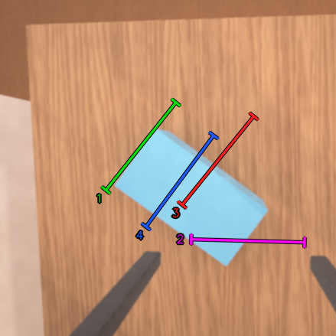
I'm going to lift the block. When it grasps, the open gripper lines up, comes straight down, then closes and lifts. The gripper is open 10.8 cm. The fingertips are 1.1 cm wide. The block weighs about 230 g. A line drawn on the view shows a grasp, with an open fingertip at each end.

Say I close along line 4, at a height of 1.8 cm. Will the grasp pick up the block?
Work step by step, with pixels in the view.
Open fingertips: (145, 226) and (213, 135)
Way in: clear.
The fingers overlap it by 1.8 cm from their tips.
Width at the pads: 6.0 cm
Once gripped, the pads press on it head-on.
Weight: about 230 g
Center of mass: (195, 193), 1.9 cm horizontally from the middle of where it's gripped
The pads can hold that.
Answer: Yes.
